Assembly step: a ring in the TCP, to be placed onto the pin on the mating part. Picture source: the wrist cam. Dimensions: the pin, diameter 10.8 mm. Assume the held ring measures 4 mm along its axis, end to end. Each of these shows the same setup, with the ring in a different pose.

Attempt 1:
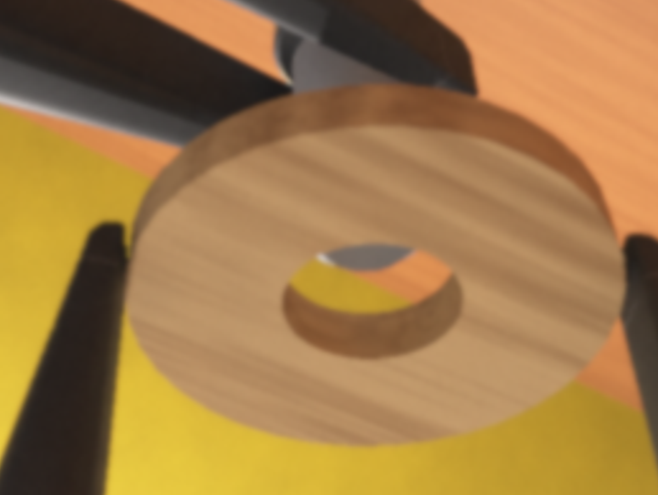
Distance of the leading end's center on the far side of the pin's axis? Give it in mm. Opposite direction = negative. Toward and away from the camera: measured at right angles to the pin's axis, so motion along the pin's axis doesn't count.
-0.4
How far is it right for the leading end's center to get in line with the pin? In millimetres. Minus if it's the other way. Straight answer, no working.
-0.1

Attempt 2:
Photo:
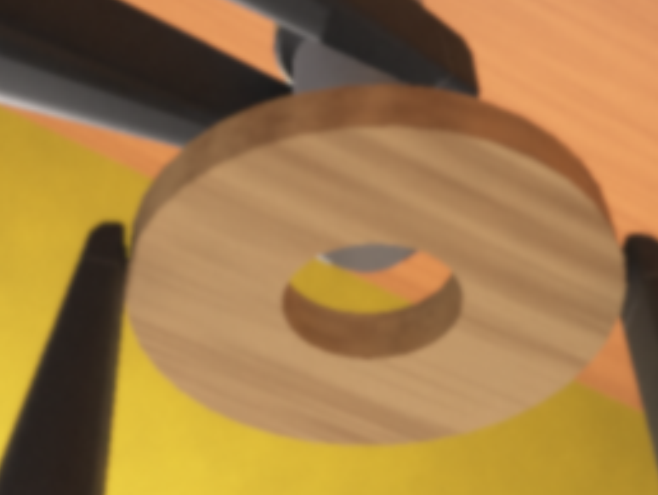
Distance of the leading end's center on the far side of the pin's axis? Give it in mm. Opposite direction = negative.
0.0
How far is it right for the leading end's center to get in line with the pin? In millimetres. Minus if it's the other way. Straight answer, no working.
0.0
